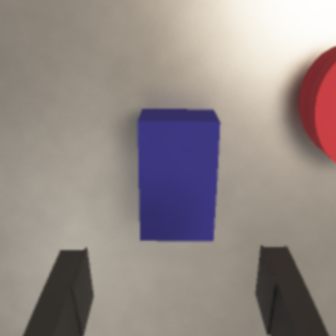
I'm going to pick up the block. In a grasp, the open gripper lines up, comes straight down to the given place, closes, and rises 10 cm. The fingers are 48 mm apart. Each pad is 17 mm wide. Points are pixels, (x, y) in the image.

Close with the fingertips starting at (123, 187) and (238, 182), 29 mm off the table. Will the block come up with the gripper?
No
